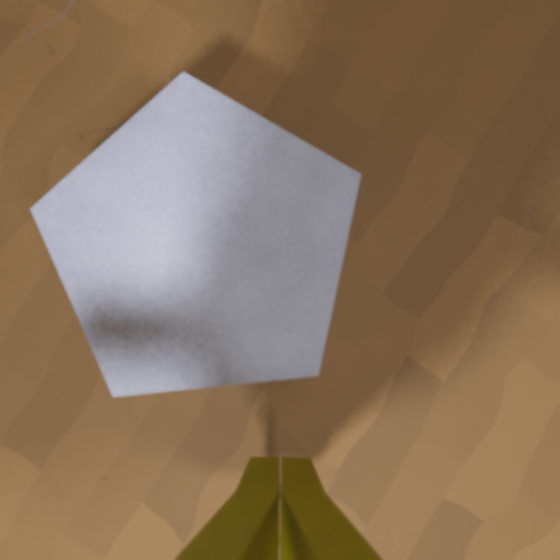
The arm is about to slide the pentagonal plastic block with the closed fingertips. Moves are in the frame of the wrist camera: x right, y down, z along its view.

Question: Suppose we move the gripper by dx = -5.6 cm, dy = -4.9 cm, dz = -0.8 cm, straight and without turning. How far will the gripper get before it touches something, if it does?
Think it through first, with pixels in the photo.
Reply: Path of the gripper's tip: (280, 491) to (27, 282)
Height above the table: 2.1 cm to 3.0 cm
After 2.7 cm, a finger hits the pentagonal plastic block at (163, 384).
Answer: About 2.7 cm
